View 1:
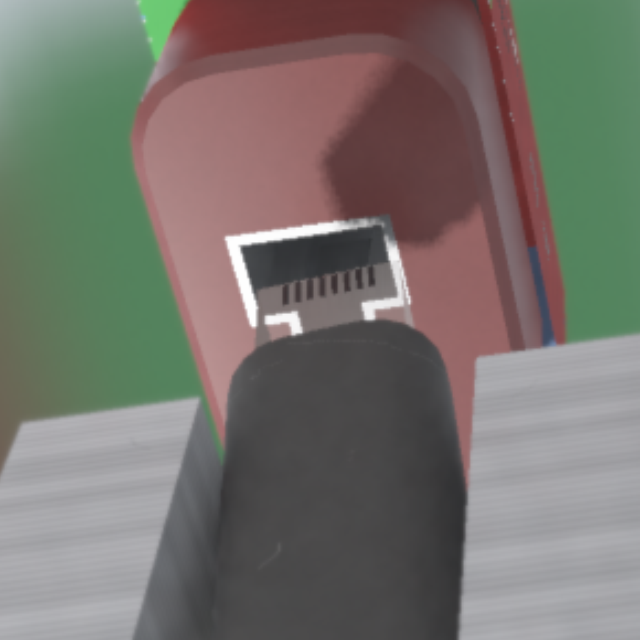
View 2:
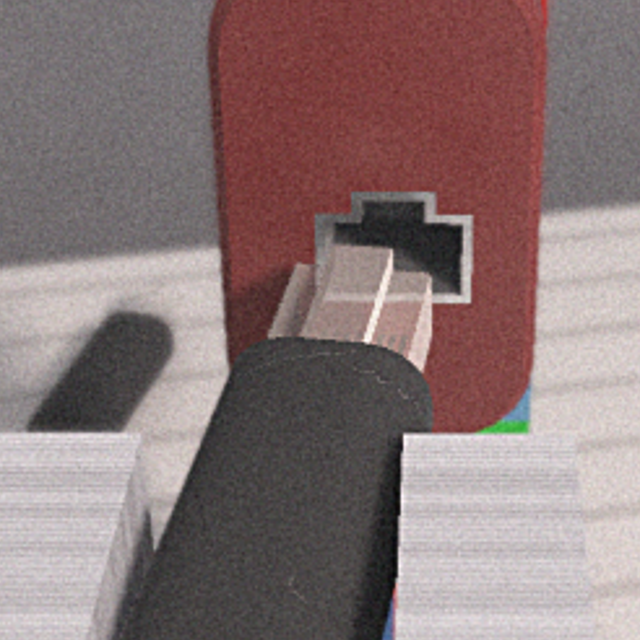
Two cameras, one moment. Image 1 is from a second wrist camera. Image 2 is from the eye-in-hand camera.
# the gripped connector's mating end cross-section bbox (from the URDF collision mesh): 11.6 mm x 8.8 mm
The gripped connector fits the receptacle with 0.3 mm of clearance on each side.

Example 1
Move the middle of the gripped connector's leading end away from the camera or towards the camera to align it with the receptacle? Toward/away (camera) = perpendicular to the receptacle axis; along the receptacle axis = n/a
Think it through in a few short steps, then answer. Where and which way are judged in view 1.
View 1: tip at x=337, y=308, receptacle at x=319, y=271
View 2: tip at x=365, y=298, receptacle at x=393, y=258
Let g be the gap along the axis, d the offset away from view 1's camera, and s the offset to the right in view 1
s ≈ 2.0 mm
In view 1 it looks 2.7 mm out along the axis: 0.52 g + 0.85 d - 0.01 s = 2.7
In view 2 it looks 3.6 mm out along the axis: 0.48 g - 0.83 d - 0.28 s = 3.6
Solving: g = 6.9 mm, d = -1.0 mm
=> Away
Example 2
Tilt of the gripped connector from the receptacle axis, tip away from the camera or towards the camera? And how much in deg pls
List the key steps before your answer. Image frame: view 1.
Tip at x=337, y=308
30 mm back along its center line: x=346, y=509
If it were straight, that would be at x=294, y=544
The difference has a component of 39.5 px towards the camera
At about 11.63 px/mm, that's 39.5 / 11.63 = 3.4 mm
Its tail end leans asin(3.4 / 30) = 7° that way, so its tip points away from the camera
=> Away, 7 degrees
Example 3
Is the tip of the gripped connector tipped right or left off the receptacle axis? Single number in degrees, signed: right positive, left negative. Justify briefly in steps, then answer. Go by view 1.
Tip at x=337, y=308
30 mm back along its center line: x=346, y=509
If it were straight, that would be at x=294, y=544
The difference has a component of 44.5 px right
At about 14.89 px/mm, that's 44.5 / 14.89 = 3.0 mm
Its tail end leans asin(3.0 / 30) = 6° that way, so its tip points left
=> -6
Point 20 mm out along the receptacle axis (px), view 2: x=386, y=377
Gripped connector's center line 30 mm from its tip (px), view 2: x=292, y=525
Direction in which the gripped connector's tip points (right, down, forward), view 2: [0.13, -0.56, 0.82]
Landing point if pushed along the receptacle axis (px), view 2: x=368, y=260
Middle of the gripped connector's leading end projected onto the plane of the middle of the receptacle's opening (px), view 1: x=345, y=265
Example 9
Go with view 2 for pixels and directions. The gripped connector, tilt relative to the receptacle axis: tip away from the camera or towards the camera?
Towards
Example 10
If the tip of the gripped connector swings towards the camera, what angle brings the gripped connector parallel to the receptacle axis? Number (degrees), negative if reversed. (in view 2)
-4
